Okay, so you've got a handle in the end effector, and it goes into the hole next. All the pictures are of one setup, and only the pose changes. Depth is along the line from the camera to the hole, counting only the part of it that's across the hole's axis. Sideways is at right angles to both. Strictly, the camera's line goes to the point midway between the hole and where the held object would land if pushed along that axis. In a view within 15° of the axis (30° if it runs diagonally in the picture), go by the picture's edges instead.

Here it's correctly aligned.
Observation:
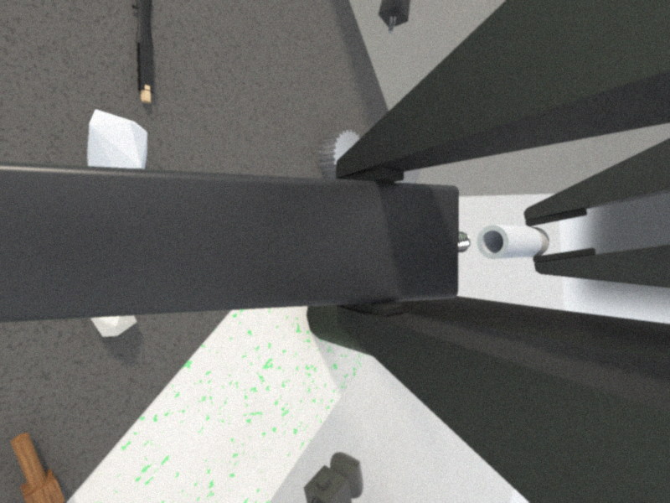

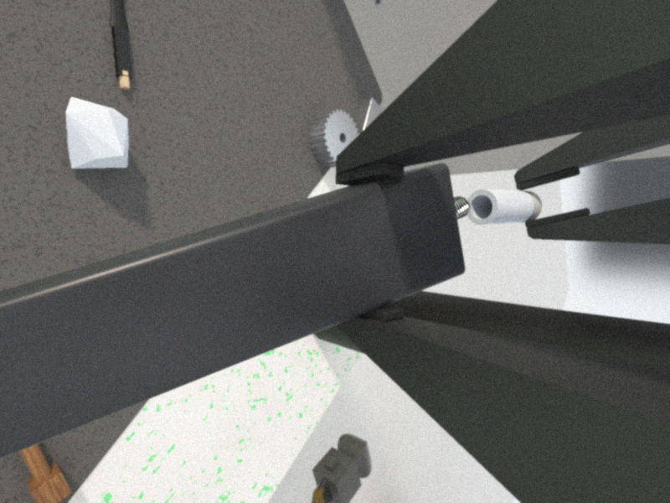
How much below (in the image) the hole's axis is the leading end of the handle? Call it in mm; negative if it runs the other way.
-0.4
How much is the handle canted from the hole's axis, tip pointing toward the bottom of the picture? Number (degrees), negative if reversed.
-11.9
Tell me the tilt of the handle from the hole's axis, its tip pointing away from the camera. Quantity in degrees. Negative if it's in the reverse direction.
-0.2
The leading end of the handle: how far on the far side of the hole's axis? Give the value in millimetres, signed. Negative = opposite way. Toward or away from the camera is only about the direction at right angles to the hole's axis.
-0.2
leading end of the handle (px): (461, 206)
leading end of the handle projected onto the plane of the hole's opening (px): (481, 206)

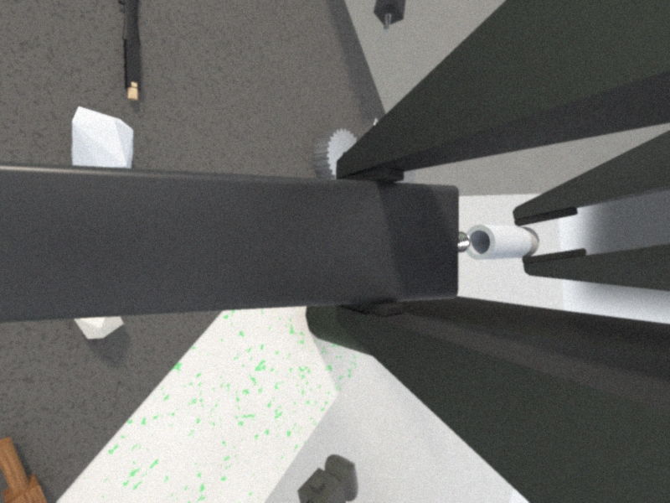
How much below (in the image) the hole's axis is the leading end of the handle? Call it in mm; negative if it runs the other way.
-0.1
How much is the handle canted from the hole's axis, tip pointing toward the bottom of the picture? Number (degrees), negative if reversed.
0.0
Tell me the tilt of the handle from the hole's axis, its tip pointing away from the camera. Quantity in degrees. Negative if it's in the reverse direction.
0.0
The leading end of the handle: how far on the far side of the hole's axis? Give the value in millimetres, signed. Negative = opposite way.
0.2
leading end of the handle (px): (461, 242)
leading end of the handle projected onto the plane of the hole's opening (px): (478, 242)

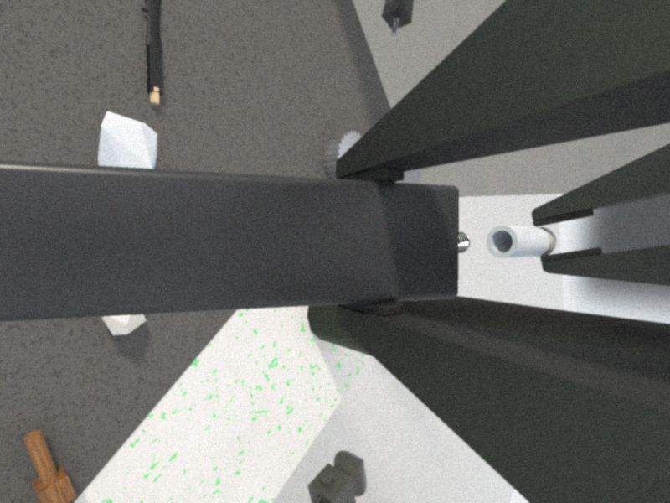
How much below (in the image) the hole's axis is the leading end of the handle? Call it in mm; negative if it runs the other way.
0.2
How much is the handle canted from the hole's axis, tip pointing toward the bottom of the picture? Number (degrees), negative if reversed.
0.1
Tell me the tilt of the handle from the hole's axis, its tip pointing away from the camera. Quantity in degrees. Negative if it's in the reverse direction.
0.1
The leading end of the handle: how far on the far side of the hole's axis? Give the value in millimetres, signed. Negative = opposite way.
0.0
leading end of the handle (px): (461, 242)
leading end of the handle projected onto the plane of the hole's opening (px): (501, 242)

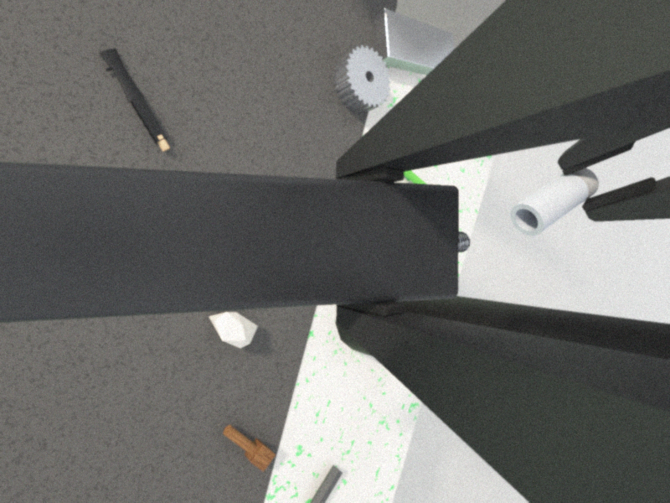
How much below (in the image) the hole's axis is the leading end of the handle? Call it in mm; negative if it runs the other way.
-5.0
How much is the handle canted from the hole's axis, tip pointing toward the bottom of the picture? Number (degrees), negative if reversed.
19.1
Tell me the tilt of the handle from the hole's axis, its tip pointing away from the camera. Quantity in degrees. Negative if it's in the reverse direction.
26.2
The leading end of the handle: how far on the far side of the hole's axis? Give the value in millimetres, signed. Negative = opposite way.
2.7
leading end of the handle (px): (461, 242)
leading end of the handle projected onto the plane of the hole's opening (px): (509, 210)

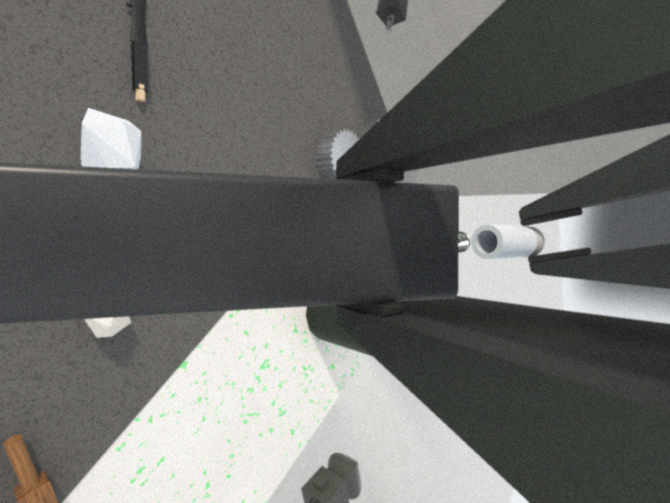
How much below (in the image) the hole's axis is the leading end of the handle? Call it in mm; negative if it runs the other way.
0.0
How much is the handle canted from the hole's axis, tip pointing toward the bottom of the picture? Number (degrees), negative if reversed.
-0.1
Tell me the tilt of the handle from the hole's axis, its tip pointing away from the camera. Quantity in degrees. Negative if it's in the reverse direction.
0.1
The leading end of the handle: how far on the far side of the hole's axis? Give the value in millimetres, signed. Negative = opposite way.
-0.1
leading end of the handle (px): (461, 241)
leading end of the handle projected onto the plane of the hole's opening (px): (486, 241)
